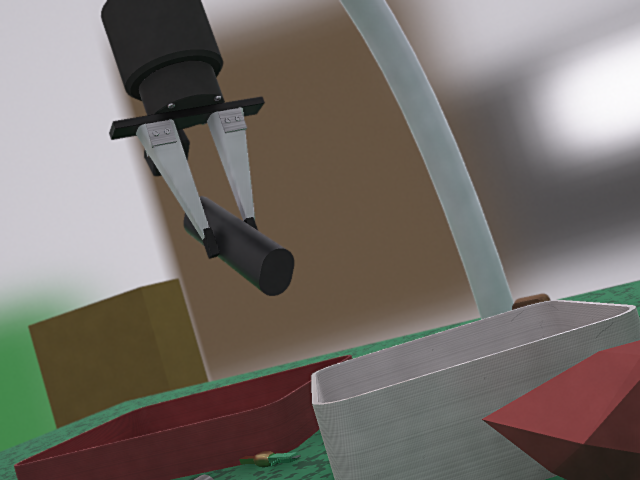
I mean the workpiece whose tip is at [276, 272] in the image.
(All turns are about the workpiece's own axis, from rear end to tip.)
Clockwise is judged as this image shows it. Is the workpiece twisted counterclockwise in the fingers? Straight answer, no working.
no

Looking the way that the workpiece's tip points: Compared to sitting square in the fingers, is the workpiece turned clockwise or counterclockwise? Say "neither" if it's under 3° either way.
counterclockwise

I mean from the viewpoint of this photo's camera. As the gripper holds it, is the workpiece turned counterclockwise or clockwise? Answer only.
clockwise

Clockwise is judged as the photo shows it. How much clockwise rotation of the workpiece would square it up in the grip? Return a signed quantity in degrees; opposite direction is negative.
-17
